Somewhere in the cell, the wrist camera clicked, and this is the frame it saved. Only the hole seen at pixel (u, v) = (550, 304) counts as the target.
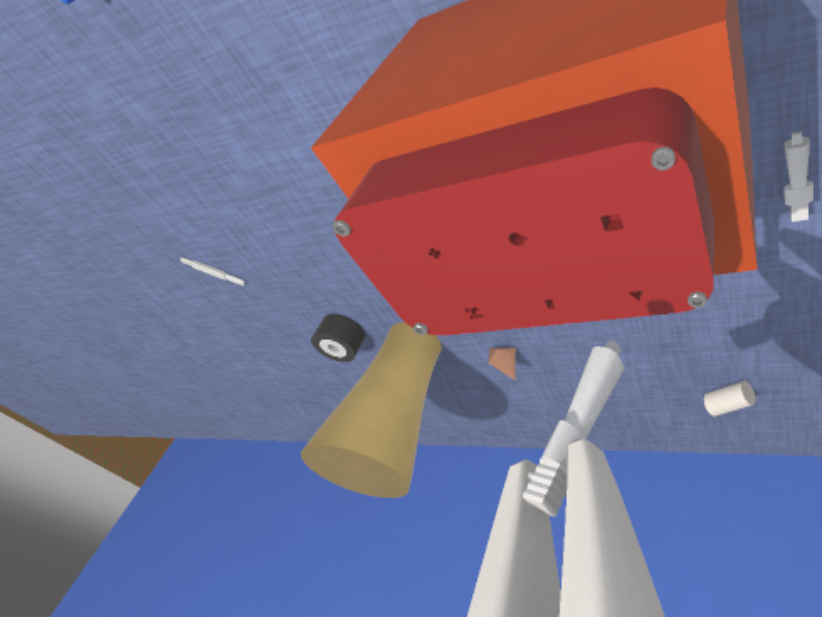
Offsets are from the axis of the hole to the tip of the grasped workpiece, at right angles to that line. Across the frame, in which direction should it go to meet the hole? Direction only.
left

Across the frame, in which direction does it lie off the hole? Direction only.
right

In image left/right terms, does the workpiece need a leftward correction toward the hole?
Yes

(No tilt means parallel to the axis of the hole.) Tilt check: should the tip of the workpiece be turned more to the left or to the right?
left

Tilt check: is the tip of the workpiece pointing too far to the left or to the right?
right

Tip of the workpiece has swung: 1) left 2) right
2

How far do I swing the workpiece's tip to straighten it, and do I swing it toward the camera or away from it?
8°, away from the camera

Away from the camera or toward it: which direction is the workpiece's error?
Toward the camera.

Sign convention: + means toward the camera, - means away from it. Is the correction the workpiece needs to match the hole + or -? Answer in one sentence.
The correction is -.
